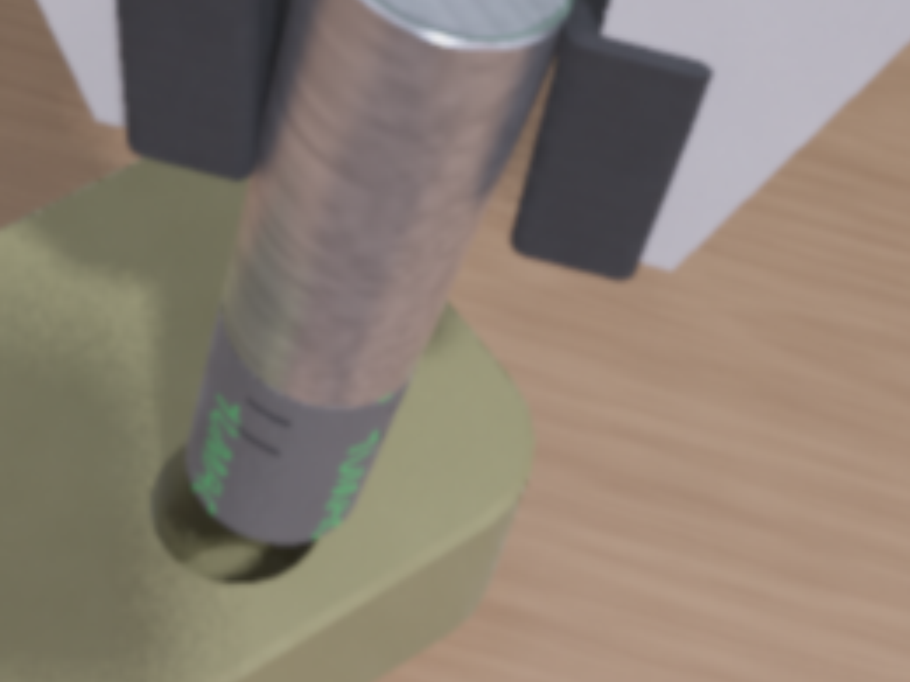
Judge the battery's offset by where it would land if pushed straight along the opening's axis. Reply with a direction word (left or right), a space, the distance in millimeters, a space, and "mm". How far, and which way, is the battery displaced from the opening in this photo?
right 2.9 mm

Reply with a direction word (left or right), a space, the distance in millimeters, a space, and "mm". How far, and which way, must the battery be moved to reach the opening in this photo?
left 2.9 mm

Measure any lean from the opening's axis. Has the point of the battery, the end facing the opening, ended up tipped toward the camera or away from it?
Toward the camera

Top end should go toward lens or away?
toward

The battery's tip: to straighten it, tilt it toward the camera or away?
Away, by 1.9°.

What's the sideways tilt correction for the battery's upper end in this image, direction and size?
Left, 8.6°

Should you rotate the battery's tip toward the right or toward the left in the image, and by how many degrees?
Toward the right, 8.6°

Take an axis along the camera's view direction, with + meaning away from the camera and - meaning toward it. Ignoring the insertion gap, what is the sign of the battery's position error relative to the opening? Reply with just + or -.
-
